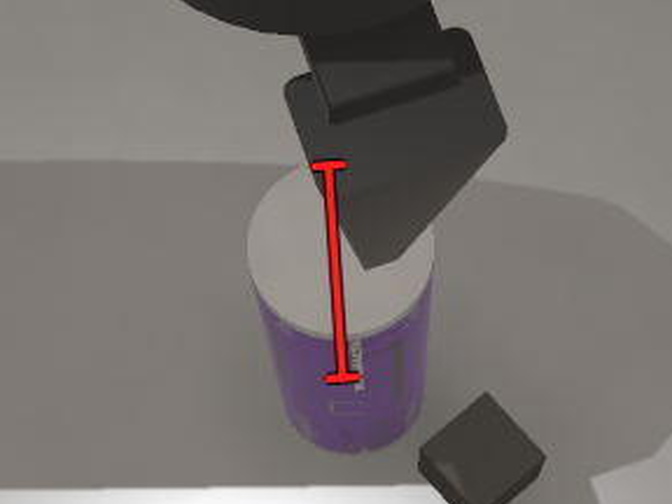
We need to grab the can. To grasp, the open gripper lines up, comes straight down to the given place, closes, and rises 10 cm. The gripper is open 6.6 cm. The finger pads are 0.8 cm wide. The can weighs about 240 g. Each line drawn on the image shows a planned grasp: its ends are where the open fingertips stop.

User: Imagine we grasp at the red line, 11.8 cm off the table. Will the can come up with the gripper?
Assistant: Yes.
